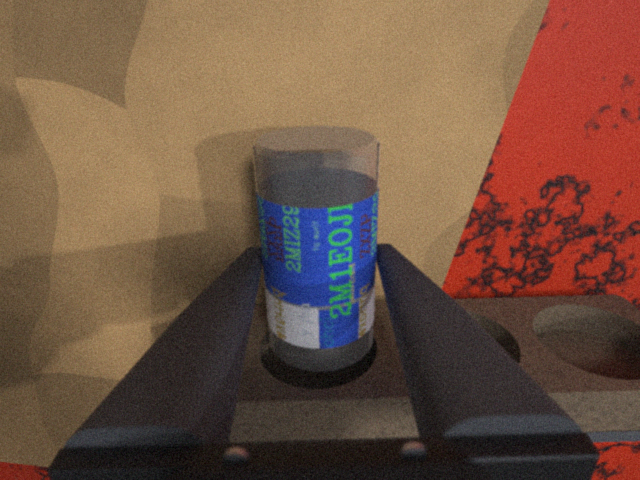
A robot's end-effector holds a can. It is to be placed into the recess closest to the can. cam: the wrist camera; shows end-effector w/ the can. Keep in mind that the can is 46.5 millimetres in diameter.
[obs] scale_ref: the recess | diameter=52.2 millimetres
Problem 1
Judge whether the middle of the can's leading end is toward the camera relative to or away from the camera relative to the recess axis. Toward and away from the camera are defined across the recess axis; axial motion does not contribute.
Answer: Away

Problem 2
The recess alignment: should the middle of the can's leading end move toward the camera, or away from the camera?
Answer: Toward

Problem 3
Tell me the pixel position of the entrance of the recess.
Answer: (318, 345)

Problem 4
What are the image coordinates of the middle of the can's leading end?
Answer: (321, 338)

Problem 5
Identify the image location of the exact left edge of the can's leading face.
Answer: (274, 340)

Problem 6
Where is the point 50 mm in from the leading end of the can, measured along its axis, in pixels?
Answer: (318, 239)

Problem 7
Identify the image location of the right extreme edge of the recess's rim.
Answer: (376, 343)

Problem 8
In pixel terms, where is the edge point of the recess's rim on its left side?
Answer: (259, 347)

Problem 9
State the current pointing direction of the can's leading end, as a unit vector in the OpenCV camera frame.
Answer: [0.02, 0.90, 0.44]

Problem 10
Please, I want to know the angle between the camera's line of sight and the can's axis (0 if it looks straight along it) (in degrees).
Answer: 51°

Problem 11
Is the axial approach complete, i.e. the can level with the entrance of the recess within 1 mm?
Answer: Yes

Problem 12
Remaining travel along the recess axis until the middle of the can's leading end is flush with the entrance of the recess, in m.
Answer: 0.000 m

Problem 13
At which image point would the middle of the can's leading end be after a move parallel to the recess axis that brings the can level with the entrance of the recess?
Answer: (321, 338)

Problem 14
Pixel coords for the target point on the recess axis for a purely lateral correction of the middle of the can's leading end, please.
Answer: (318, 345)

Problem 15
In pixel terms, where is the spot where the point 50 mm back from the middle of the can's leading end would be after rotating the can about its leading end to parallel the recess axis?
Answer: (318, 239)

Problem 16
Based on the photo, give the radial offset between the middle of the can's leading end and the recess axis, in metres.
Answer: 0.005 m
